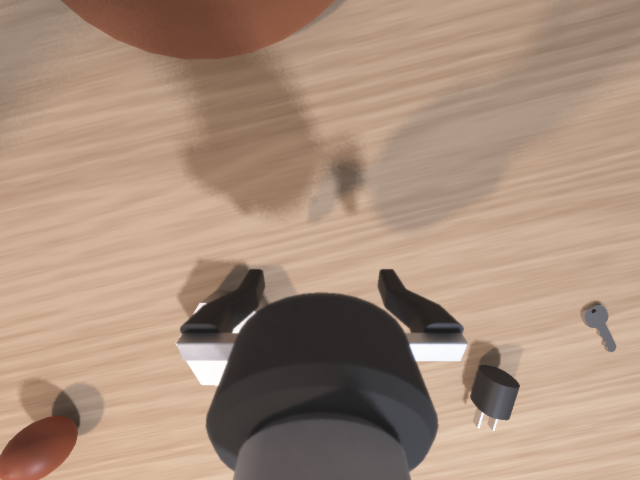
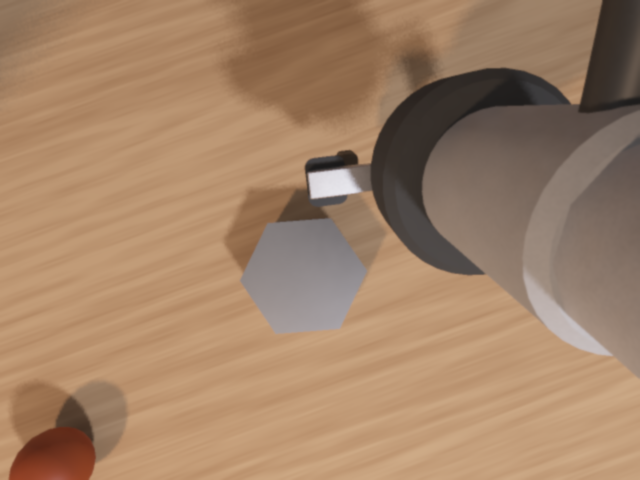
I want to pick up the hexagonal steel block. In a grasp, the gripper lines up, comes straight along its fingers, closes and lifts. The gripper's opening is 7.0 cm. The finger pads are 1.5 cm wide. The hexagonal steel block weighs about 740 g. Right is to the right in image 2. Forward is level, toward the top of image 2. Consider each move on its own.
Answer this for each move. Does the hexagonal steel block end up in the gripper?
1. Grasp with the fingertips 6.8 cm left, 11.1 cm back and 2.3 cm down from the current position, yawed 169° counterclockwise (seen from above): No
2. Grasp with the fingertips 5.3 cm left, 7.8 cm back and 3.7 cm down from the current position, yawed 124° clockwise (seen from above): No
